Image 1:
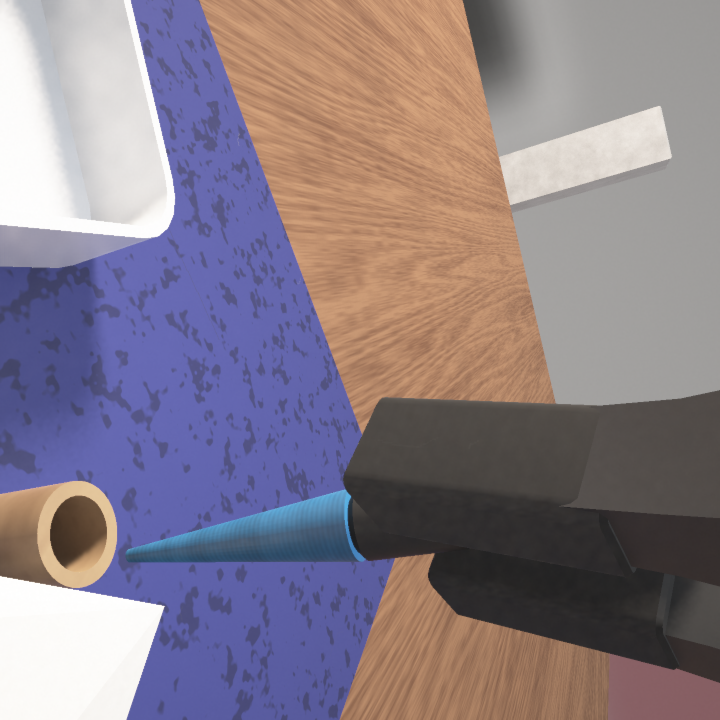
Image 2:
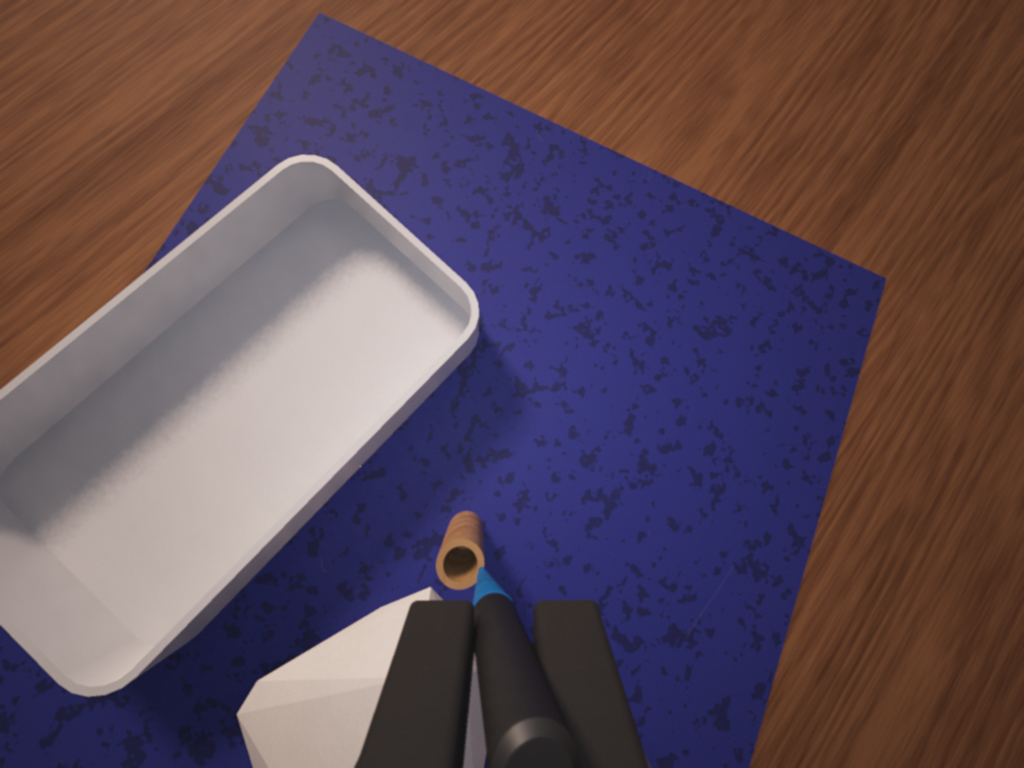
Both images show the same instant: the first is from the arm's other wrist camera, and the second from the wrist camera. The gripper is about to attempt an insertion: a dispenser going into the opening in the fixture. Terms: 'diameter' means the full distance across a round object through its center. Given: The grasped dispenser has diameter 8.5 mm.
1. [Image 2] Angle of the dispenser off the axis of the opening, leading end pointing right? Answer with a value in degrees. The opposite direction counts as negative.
-4
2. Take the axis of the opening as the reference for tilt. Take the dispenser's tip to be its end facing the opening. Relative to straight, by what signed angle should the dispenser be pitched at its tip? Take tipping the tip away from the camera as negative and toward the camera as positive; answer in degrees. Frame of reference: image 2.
+4°
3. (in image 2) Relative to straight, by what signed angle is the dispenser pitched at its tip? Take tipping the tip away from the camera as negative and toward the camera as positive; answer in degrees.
-4°
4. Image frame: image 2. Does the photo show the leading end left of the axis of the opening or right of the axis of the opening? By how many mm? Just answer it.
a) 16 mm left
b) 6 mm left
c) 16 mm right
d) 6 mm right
d
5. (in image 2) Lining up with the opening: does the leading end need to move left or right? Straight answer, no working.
Left
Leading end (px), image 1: (129, 555)
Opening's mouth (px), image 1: (79, 533)
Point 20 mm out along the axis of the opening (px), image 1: (208, 515)
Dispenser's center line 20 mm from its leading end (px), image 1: (266, 536)
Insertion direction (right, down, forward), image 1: [-0.90, 0.20, 0.39]
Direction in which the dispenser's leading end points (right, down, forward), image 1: [-0.93, 0.20, 0.30]
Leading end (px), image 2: (481, 569)
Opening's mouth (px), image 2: (460, 564)
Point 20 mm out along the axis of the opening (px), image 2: (455, 592)
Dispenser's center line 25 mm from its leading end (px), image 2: (490, 602)
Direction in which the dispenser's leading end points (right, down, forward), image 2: [-0.15, 0.21, 0.97]
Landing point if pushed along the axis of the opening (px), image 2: (481, 565)
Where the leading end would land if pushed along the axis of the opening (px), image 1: (107, 558)
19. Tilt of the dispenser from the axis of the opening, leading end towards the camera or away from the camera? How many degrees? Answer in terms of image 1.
5° towards
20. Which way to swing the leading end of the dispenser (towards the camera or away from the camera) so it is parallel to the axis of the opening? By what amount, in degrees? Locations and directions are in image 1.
5° away
